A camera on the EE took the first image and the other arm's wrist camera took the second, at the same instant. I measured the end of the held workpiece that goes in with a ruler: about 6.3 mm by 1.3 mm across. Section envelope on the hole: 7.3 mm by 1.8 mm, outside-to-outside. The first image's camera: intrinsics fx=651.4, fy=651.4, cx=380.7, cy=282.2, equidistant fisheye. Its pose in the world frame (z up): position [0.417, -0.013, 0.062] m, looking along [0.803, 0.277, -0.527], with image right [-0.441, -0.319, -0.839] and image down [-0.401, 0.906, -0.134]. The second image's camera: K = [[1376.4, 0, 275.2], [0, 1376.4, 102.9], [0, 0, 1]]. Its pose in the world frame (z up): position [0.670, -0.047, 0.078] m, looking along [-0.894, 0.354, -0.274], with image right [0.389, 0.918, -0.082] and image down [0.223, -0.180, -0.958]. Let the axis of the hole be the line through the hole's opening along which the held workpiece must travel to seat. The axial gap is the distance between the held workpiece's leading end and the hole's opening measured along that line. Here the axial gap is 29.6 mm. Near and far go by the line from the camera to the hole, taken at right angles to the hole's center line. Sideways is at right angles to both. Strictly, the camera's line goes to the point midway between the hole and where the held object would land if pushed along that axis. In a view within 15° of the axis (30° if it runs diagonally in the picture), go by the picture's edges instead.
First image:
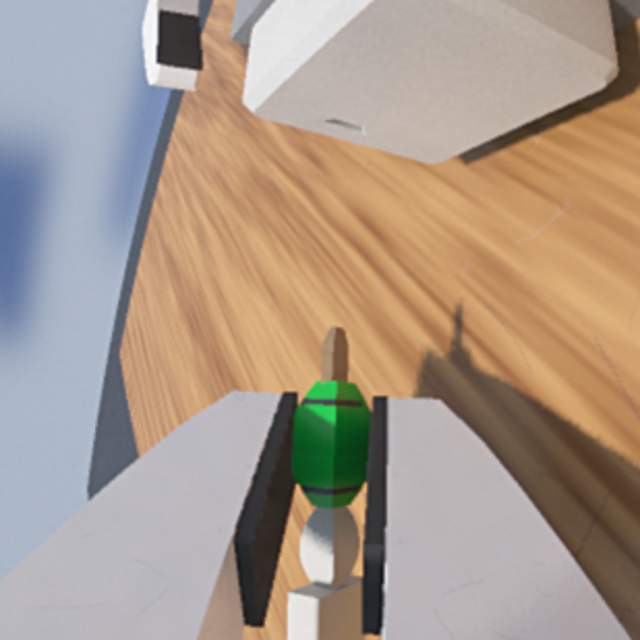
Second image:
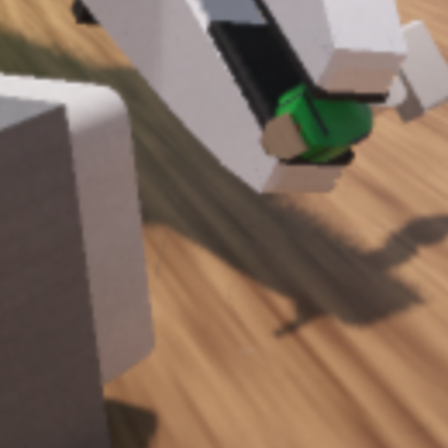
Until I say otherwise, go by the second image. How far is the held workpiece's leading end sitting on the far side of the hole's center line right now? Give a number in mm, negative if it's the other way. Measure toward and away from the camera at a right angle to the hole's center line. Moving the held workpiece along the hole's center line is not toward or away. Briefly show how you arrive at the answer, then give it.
The second image: tip at [264, 147], hole at [110, 195]
The first image: tip at [338, 327], hole at [345, 126]
Let g be the gap along the axis, d the offset away from the second image's camera, and s the offset downward in the second image
s ≈ 3.6 mm
In the second image it looks 22.9 mm out along the axis: 0.73 g - 0.69 d + 0.01 s = 22.9
In the first image it looks 0.4 mm across the axis (right is positive): 0.83 d + 0.56 s = 0.4
Solving: g = 29.5 mm, d = -1.9 mm
Answer: -1.9
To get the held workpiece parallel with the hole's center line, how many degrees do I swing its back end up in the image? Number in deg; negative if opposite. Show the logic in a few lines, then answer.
Tip at [264, 147]
50 mm back along its center line: [429, 62]
If it were straight, that would be at [429, 62]
The difference has a component of 0.0 px up in the image
At about 5.78 px/mm, that's 0.0 / 5.78 = 0.0 mm
Its back end leans asin(0.0 / 50) = 0° that way
Answer: 0
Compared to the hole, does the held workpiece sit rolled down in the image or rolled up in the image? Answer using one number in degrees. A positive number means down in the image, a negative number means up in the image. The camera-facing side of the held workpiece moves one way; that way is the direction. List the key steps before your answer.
Across its tip, its midline runs from [259, 138] to [269, 157]
Matched to the hole, that would run from [263, 137] to [265, 158]
So it's rolled about 30° up in the image
Answer: -30
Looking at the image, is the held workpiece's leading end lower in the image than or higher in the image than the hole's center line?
Lower
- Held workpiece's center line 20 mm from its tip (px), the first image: [333, 466]
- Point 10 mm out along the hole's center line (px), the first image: [342, 188]
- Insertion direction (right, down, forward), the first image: [0.03, -0.98, 0.20]
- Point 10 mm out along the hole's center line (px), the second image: [159, 171]
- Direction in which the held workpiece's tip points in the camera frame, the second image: [-0.57, 0.27, -0.78]
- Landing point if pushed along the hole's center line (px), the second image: [132, 216]
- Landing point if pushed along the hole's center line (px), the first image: [347, 137]
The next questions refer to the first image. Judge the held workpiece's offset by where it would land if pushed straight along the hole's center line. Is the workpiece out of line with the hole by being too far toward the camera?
No
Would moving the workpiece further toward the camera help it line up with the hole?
Yes
